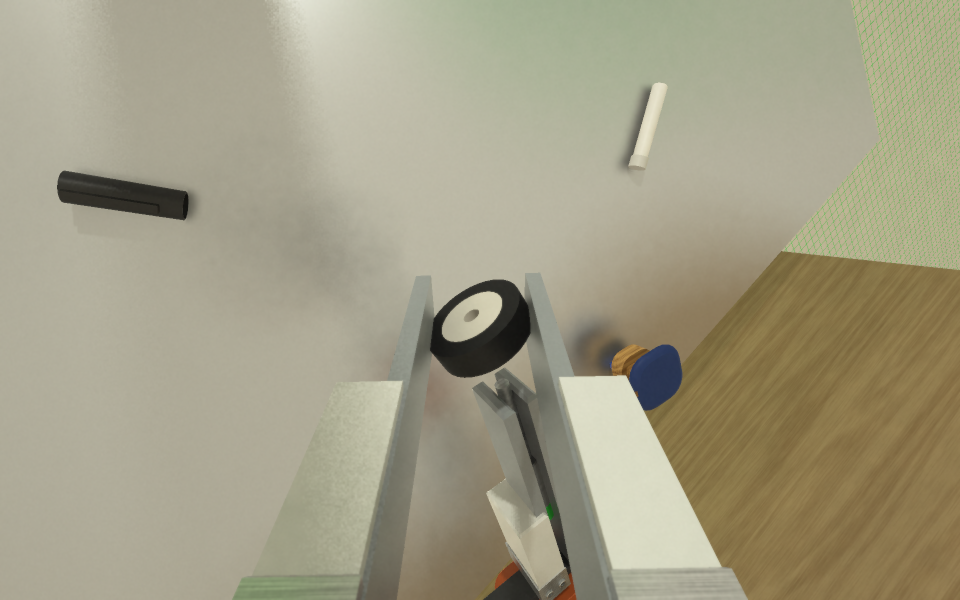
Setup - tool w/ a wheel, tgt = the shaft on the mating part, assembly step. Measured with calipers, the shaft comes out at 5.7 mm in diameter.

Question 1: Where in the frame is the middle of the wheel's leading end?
(487, 337)
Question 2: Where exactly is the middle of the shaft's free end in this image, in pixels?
(500, 381)
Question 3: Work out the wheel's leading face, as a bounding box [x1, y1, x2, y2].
[443, 301, 534, 378]
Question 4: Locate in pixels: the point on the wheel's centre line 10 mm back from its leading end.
(473, 318)
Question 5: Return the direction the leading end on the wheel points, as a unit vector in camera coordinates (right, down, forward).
[0.49, 0.71, 0.50]
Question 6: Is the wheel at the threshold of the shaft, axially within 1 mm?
no
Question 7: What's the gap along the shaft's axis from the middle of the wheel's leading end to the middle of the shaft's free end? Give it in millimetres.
19.8 mm
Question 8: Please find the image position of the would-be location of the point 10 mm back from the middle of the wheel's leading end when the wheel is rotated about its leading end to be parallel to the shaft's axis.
(479, 315)
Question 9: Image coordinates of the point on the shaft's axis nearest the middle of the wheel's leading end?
(487, 341)
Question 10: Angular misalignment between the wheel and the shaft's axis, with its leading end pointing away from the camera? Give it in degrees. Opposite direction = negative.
1
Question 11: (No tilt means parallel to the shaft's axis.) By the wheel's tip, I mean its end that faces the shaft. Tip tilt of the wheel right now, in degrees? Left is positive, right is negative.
-14°
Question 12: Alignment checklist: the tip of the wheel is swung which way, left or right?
right
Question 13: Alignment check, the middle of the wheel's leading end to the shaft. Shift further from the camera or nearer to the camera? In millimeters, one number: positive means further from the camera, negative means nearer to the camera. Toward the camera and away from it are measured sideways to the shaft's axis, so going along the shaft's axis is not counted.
-2.2
